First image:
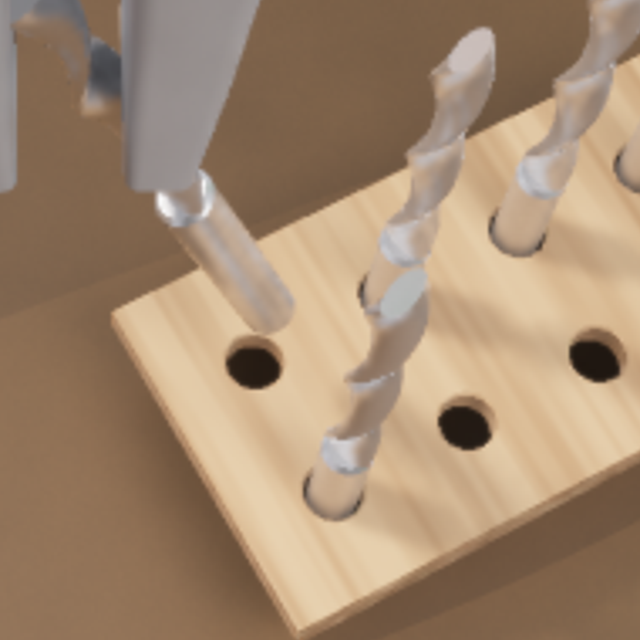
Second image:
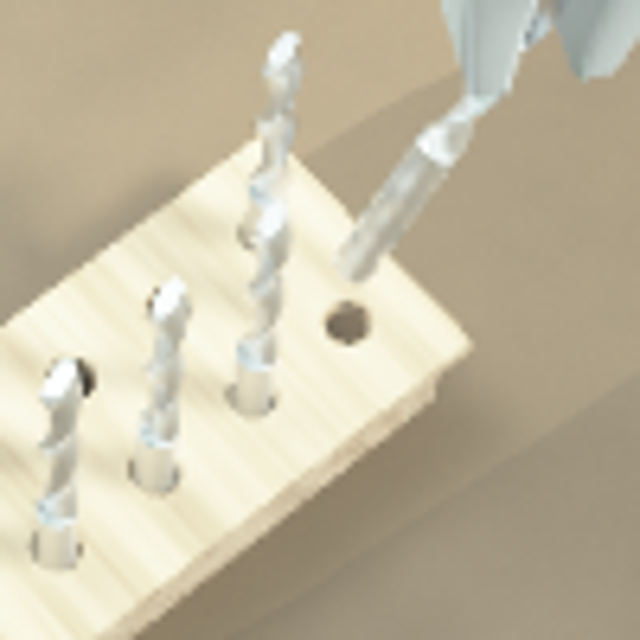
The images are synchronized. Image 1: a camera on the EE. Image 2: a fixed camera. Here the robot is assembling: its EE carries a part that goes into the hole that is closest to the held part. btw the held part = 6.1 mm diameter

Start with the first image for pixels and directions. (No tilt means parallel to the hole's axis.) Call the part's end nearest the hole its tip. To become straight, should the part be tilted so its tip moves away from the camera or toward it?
It should be tilted so its tip moves toward the camera.
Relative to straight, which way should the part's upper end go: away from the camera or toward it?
Its upper end should go away from the camera.
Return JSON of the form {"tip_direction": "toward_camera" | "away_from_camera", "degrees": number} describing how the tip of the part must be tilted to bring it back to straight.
{"tip_direction": "toward_camera", "degrees": 8}
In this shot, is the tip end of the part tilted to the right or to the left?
It's tilted to the right.
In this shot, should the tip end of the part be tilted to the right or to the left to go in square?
It should be tilted to the left.
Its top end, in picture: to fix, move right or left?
right
